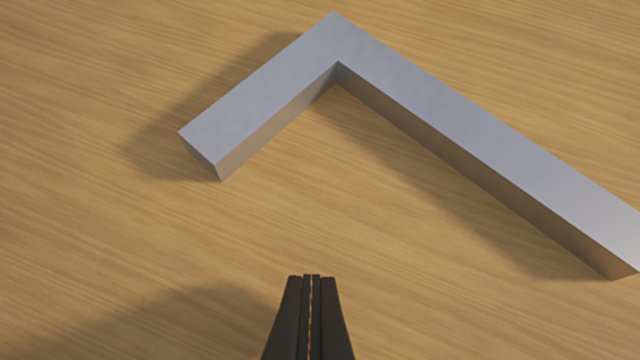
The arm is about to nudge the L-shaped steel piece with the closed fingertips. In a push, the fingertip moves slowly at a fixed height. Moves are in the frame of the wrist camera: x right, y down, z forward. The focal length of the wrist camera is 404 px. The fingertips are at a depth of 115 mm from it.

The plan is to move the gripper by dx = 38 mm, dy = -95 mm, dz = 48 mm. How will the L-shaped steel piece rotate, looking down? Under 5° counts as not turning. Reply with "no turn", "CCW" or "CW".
CW
